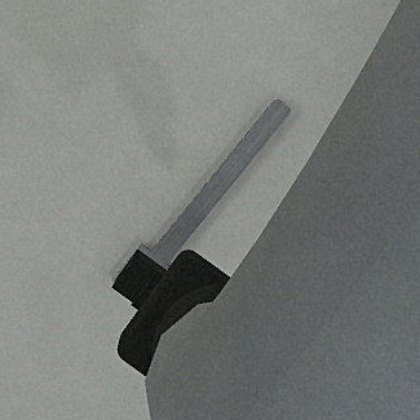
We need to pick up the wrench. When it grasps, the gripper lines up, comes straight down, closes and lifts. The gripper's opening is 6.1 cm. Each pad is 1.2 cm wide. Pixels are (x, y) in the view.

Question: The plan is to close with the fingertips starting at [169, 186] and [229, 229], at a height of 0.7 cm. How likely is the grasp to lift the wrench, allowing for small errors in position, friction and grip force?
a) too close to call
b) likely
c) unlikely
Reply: a
